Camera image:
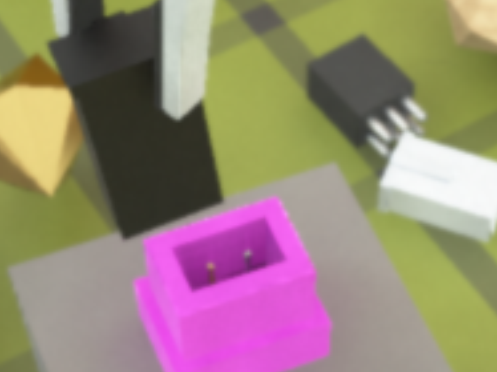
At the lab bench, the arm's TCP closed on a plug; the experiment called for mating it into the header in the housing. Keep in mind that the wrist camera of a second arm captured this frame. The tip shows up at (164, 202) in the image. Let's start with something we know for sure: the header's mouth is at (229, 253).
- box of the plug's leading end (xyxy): [104, 163, 224, 242]
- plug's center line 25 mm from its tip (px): (128, 67)
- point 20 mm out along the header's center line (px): (224, 167)
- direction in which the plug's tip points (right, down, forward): [0.08, 0.54, 0.84]
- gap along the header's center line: 14.5 mm
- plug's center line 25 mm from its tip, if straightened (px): (148, 75)
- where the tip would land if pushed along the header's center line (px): (171, 263)
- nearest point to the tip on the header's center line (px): (225, 193)

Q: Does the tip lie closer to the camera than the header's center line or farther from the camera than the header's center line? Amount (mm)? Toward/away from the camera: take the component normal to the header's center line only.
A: closer, 0.9 mm

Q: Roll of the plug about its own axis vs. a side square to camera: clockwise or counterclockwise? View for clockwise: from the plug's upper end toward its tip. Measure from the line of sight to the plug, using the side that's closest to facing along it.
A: counterclockwise

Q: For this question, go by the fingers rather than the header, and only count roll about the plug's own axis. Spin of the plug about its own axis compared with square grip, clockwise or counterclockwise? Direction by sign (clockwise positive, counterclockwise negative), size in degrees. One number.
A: 28

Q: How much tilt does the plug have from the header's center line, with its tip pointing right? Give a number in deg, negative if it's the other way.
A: 6

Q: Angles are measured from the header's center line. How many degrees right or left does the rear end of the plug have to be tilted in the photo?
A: 6° right.

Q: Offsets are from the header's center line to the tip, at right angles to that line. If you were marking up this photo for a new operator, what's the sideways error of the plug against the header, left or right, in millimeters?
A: Left, 8.7 mm

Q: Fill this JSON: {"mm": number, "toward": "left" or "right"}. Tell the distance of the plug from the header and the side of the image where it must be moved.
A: {"mm": 8.7, "toward": "right"}

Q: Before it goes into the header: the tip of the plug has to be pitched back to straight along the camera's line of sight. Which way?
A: Away from the lens

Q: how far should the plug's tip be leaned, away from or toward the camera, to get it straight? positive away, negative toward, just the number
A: +4°
